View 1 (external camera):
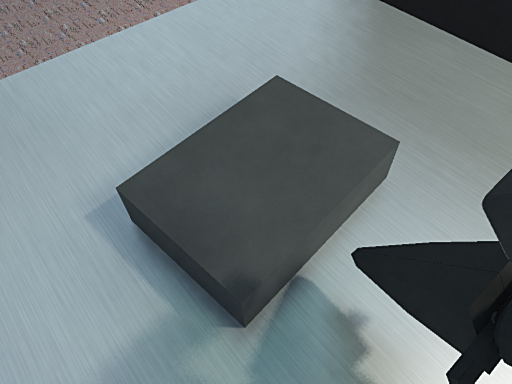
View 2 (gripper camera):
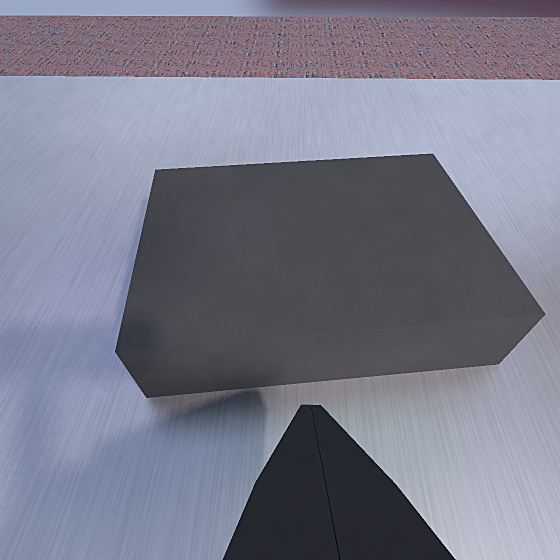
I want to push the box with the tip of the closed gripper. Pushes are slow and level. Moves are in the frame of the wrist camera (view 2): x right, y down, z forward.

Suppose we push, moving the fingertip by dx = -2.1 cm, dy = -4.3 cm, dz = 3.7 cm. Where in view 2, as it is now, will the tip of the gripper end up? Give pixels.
(260, 296)

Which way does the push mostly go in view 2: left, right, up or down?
up

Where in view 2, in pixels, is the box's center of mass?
(310, 257)

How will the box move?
It slides, and turns clockwise by about 10° (seen from above).

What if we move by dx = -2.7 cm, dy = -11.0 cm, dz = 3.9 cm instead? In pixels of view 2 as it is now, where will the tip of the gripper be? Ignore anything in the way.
(248, 157)

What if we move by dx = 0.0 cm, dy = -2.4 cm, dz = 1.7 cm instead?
(307, 343)

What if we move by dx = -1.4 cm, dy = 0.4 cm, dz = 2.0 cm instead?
(273, 407)

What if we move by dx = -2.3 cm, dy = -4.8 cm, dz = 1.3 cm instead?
(250, 288)

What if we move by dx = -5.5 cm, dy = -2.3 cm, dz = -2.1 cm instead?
(144, 367)

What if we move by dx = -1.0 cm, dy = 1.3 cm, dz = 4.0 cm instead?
(282, 412)
